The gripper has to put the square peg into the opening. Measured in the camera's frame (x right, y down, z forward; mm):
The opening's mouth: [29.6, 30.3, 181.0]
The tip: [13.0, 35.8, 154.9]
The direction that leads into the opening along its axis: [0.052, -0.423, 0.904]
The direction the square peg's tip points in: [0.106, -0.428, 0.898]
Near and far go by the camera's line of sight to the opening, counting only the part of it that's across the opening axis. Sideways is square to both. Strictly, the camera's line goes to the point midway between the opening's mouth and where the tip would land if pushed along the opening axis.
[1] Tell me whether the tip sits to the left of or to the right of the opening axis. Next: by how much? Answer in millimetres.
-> Left, 14.3 mm

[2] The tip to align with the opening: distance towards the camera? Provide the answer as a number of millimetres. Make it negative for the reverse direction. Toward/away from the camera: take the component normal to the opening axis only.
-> -8.1

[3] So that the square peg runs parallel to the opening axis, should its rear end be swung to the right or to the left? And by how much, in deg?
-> Right, 3°
